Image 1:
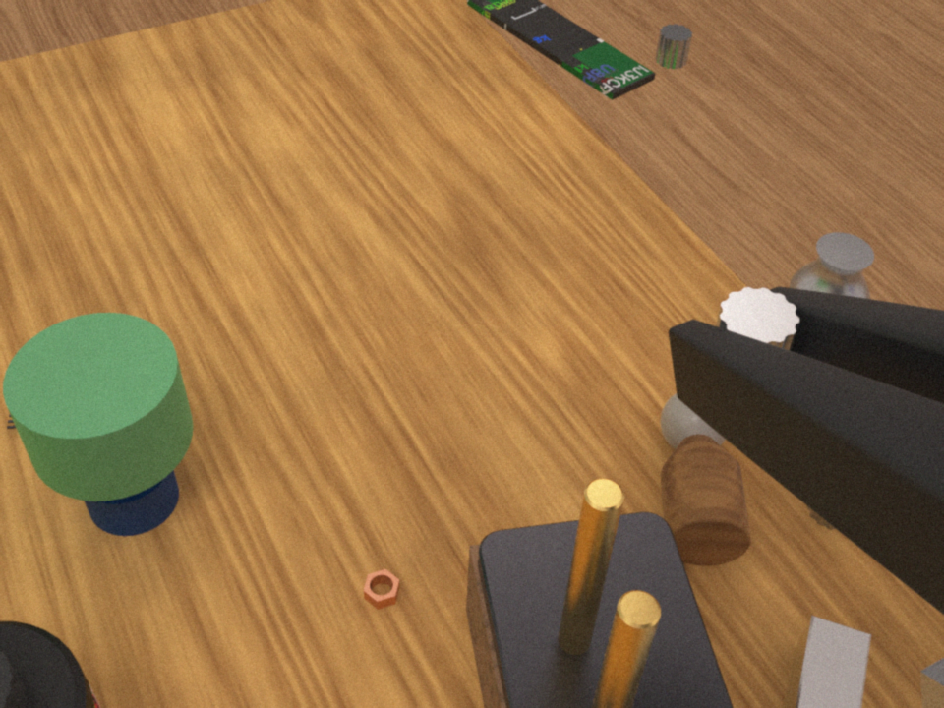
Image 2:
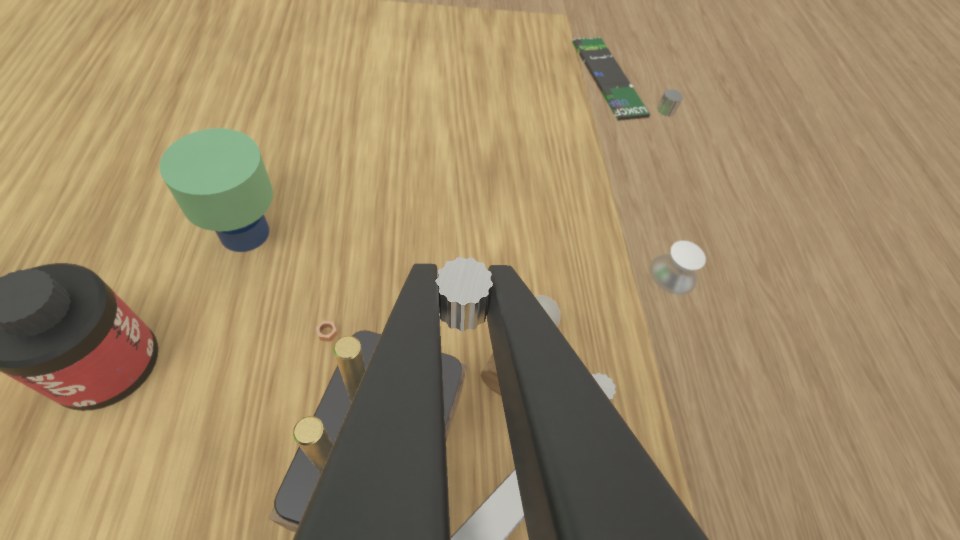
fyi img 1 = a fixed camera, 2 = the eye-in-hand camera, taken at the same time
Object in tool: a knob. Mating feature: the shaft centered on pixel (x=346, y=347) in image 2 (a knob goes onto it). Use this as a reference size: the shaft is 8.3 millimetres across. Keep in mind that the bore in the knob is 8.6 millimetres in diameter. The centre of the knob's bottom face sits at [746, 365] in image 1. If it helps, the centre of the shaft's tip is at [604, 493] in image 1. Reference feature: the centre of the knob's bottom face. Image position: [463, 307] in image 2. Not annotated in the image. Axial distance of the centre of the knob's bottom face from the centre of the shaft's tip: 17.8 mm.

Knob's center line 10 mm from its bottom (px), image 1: [754, 332]
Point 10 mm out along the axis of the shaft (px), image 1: [610, 464]
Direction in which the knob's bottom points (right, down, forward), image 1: [0.02, 0.66, 0.75]
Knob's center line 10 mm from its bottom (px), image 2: [464, 290]
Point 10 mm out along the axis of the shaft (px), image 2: [342, 332]
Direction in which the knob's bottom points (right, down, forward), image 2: [-0.04, 0.55, 0.83]
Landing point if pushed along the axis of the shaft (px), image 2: [459, 334]
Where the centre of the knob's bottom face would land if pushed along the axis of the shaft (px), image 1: [729, 419]
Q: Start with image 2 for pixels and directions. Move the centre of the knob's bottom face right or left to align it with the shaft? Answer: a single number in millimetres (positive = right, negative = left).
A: -36
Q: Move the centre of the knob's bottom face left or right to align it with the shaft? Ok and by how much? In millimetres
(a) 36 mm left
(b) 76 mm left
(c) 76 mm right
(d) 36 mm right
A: a
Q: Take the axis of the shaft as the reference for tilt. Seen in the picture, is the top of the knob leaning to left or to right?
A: left
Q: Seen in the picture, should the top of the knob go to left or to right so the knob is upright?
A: right
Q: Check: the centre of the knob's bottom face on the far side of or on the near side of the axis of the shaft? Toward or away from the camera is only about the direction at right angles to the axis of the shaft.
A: Far side
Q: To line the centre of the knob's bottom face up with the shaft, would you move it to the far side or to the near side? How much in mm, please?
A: 2 mm to the near side
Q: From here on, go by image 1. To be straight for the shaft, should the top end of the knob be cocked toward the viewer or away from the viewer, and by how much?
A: Away from the viewer, 2°
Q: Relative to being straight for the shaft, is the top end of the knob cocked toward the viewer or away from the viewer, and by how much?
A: Toward the viewer, 2°
